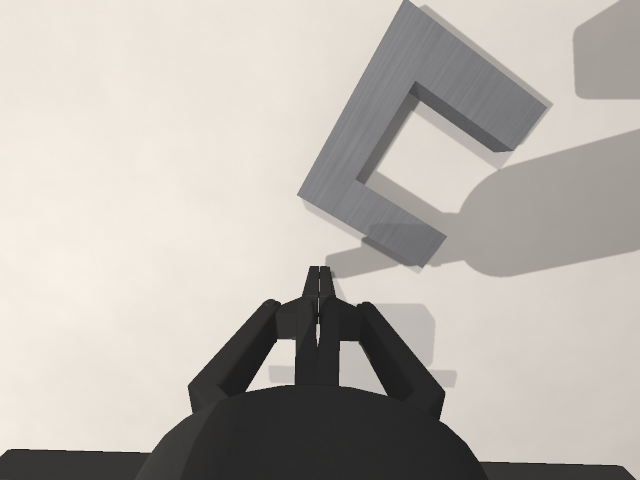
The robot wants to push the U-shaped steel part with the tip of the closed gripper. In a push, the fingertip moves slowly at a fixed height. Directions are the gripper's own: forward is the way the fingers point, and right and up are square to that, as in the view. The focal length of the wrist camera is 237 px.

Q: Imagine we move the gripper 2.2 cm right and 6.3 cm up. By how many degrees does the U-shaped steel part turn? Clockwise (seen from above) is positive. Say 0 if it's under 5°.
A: 8

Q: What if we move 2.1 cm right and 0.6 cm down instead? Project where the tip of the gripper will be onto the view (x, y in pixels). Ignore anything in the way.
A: (352, 287)

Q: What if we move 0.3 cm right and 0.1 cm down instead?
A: (324, 279)

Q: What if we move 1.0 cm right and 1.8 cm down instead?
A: (334, 303)

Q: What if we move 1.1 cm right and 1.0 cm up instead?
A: (337, 263)
